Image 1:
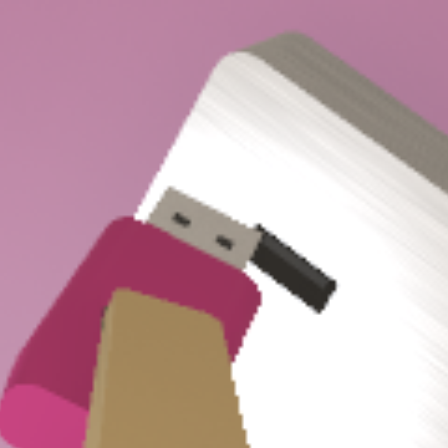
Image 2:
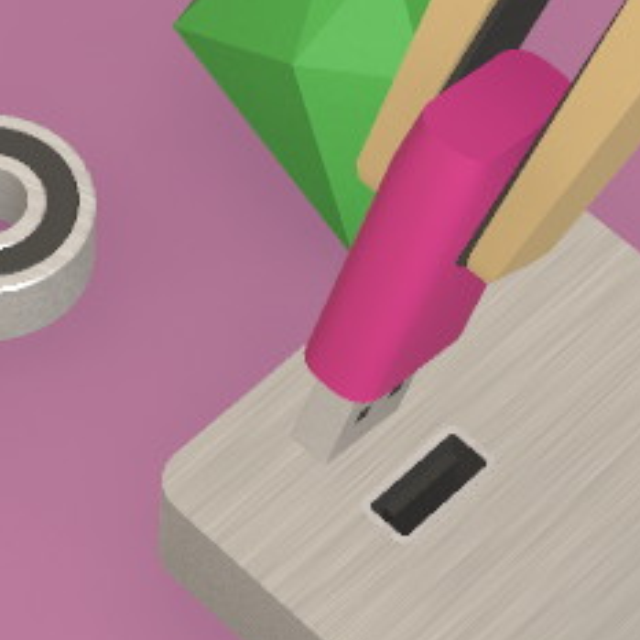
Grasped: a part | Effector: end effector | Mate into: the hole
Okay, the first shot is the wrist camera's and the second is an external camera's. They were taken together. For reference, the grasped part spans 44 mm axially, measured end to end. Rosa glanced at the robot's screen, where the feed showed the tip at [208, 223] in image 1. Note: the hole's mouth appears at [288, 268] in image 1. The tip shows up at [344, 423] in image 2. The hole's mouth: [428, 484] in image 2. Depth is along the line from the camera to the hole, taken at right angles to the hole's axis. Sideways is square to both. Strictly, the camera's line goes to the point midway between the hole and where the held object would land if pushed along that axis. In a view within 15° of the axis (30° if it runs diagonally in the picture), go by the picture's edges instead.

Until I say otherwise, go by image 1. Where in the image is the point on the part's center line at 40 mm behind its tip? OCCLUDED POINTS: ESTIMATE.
[95, 419]
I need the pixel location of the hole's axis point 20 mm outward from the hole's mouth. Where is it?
[211, 321]
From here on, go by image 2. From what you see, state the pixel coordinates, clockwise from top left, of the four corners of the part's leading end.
[288, 437], [364, 380], [398, 409], [323, 467]
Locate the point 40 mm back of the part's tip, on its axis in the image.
[483, 136]
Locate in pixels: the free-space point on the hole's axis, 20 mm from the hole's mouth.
[451, 380]
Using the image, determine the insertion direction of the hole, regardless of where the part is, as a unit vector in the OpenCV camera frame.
[-0.02, 0.54, 0.84]
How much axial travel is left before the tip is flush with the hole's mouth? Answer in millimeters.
13.5 mm
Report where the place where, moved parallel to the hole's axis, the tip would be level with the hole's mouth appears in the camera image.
[333, 492]
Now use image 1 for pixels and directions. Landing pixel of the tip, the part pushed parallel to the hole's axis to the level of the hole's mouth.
[261, 193]
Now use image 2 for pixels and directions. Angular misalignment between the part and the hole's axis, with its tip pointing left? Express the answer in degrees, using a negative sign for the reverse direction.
11.1
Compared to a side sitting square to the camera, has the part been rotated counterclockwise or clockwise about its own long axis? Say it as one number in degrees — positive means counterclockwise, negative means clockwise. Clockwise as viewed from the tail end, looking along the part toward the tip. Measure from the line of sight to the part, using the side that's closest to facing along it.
-19.9
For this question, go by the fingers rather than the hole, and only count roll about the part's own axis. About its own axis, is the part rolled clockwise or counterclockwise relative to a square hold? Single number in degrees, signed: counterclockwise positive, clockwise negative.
0.0
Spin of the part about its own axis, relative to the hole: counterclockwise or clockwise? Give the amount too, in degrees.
Counterclockwise, 2.4°
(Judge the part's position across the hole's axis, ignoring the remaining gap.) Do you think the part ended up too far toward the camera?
Yes
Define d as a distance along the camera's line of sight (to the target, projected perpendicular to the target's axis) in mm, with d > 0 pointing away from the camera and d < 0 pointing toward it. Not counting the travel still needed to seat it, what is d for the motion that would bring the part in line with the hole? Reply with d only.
3.0
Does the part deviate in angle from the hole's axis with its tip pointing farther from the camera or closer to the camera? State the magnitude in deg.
Closer, 11.5°
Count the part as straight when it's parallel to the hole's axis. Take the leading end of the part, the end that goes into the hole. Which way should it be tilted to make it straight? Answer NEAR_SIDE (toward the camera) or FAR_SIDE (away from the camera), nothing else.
FAR_SIDE
